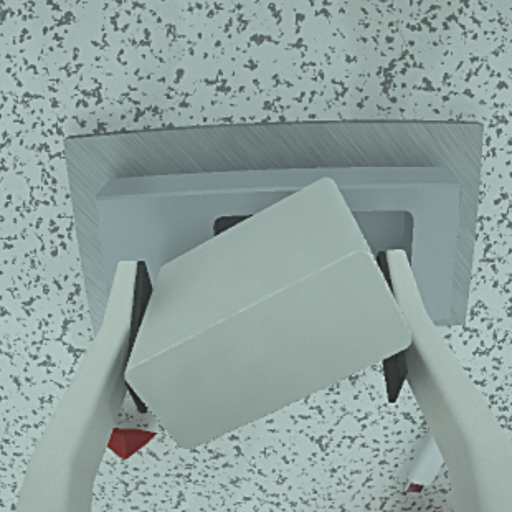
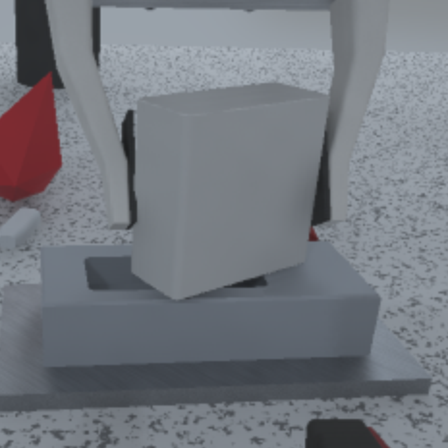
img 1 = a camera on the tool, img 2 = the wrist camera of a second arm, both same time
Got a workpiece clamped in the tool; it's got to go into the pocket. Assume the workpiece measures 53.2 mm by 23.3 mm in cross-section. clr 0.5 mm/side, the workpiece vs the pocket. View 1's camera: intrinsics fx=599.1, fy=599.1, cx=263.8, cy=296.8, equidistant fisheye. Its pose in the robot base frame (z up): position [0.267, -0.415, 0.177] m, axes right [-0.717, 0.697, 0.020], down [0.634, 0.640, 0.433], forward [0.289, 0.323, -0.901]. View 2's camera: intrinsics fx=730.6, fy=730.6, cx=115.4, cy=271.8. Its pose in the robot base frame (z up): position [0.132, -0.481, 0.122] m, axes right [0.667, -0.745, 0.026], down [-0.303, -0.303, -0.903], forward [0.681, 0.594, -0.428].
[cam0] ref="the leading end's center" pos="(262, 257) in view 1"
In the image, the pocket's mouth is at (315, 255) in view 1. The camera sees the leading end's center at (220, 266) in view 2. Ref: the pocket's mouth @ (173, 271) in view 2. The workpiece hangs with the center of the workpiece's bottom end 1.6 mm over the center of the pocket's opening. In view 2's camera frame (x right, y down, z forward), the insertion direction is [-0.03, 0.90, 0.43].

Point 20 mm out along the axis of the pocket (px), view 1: (323, 285)
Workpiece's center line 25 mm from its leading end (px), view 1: (264, 298)
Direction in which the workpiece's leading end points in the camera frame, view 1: [-0.02, -0.43, 0.90]
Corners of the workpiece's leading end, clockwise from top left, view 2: (127, 271), (257, 237), (308, 262), (174, 301)
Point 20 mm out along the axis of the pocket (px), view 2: (177, 210)
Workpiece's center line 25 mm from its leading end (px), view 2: (227, 189)
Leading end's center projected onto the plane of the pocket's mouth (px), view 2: (219, 271)
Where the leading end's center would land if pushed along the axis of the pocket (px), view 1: (262, 255)
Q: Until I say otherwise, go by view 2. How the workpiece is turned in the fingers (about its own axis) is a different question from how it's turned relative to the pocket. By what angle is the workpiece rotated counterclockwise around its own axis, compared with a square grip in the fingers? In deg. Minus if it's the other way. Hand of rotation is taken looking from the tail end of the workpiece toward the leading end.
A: 27
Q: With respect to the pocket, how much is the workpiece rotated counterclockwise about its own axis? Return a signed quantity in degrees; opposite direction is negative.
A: 27
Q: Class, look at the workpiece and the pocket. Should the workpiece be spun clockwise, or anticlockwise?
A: clockwise
